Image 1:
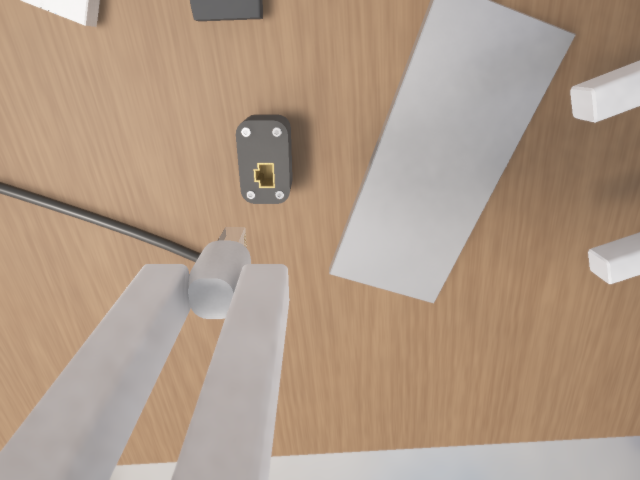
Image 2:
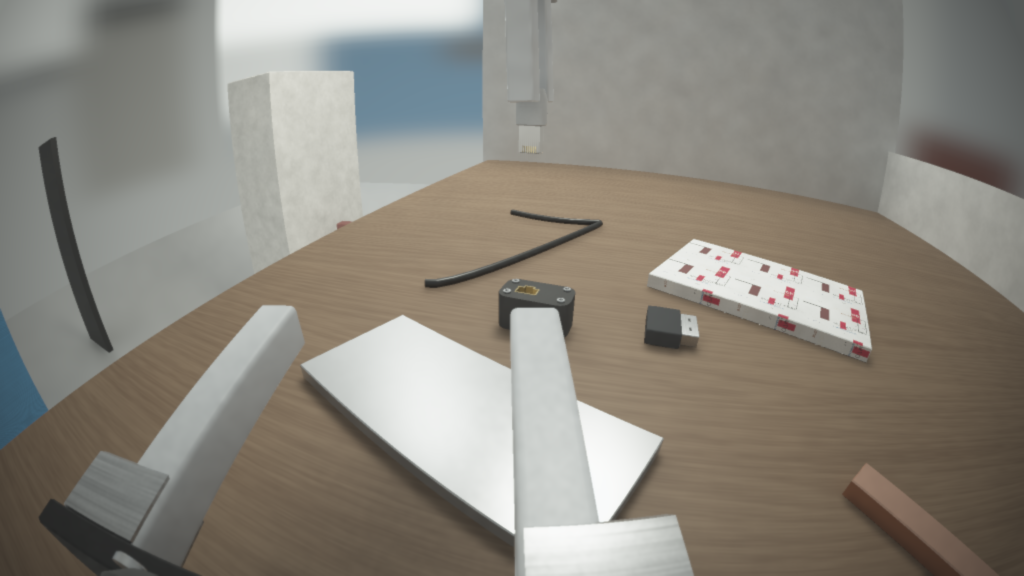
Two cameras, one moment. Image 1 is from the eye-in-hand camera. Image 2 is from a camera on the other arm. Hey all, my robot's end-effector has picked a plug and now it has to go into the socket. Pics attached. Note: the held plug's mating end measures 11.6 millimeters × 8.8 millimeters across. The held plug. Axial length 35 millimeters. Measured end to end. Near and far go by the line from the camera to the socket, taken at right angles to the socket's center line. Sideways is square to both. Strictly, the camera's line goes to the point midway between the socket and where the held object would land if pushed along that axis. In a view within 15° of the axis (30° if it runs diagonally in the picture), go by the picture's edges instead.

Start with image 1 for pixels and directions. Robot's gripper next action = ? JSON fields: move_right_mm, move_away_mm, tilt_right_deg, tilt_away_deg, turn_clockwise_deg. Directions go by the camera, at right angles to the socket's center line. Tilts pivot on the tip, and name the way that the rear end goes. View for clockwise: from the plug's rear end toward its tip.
{"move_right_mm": 0.0, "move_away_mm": 0.0, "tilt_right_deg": 0, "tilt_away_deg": 0, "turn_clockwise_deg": 0}
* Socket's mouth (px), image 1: (266, 175)
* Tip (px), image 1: (236, 242)
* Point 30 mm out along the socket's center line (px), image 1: (258, 193)
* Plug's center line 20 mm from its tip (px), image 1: (224, 271)
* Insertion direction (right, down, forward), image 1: [0.00, -0.42, 0.91]
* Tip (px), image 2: (530, 152)
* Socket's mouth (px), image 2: (527, 290)
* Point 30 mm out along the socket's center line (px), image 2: (528, 243)
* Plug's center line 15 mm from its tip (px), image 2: (531, 125)
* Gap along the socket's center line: 82.0 mm
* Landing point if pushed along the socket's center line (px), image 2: (527, 290)
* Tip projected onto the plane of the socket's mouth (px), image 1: (266, 175)
